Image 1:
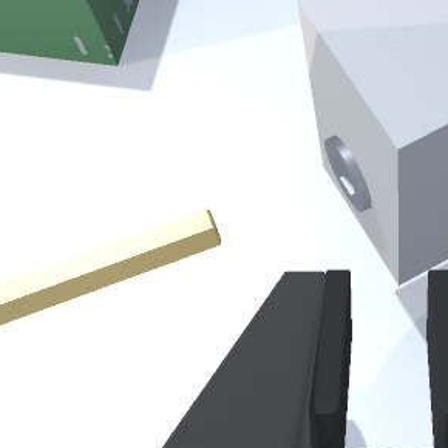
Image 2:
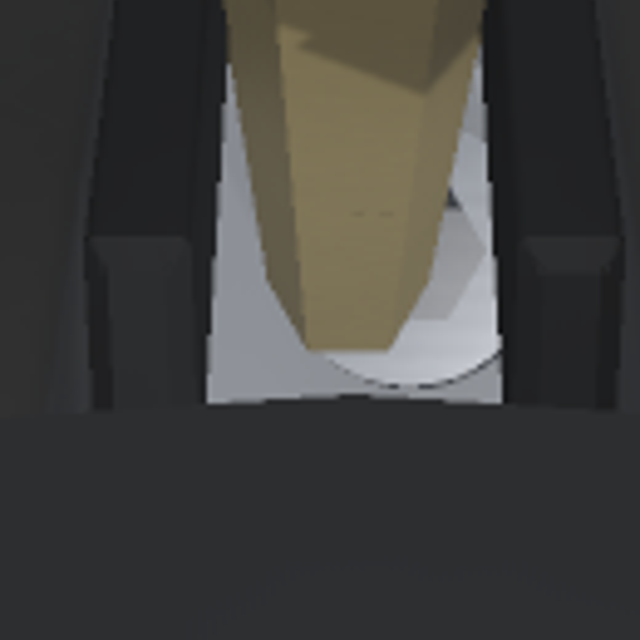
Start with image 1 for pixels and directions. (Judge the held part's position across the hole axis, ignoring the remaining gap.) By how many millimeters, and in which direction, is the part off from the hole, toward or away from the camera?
3.6 mm toward the camera

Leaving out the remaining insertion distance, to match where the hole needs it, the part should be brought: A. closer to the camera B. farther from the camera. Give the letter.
B

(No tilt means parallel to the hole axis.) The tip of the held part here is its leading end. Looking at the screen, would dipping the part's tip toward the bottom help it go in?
No

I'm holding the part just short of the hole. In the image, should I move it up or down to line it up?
down

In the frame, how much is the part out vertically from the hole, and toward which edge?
2.0 mm, toward the top edge

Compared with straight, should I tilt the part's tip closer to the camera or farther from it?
Farther from the camera.
